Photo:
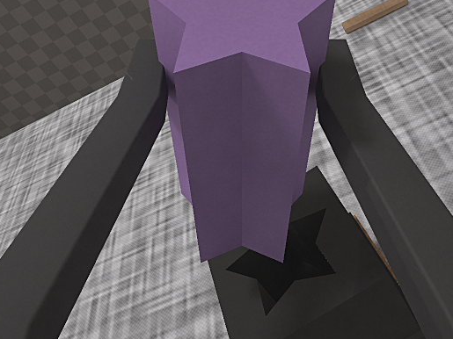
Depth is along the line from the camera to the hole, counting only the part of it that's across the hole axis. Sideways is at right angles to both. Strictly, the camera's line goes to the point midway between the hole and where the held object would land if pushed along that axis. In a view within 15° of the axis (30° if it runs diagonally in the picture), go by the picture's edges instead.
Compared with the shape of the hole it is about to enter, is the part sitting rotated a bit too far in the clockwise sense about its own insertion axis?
Yes

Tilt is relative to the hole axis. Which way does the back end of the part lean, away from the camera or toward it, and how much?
Toward the camera, 24 degrees.

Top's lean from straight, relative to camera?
24° toward the camera.

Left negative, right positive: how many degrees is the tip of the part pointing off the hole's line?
-17°

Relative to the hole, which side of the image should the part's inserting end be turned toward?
Right

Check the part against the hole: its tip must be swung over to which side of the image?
Right

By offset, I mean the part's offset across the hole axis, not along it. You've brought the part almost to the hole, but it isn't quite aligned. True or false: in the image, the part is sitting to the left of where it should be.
True

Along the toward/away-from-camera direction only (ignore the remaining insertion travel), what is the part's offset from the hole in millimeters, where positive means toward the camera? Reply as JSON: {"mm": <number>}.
{"mm": -2}
